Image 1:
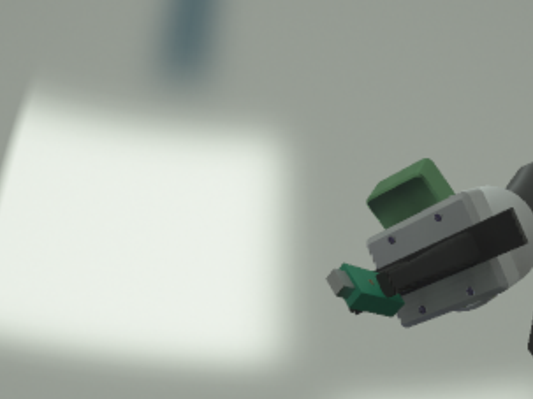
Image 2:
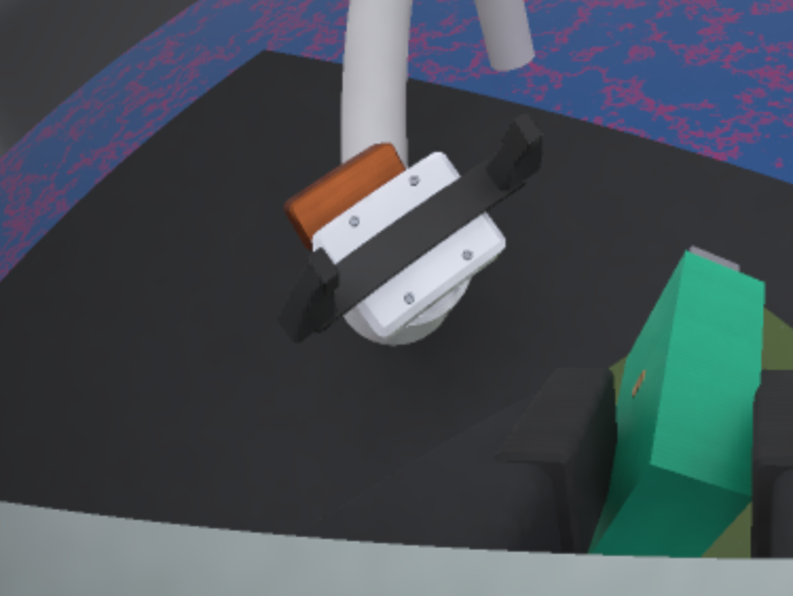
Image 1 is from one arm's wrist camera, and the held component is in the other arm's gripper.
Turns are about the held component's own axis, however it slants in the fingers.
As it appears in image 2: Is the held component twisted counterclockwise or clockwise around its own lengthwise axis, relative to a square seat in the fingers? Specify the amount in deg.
Clockwise, 26 degrees
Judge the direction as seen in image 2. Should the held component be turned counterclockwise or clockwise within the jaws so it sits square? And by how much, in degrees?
Counterclockwise, 26 degrees
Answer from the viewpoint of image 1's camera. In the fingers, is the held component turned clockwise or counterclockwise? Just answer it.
Counterclockwise
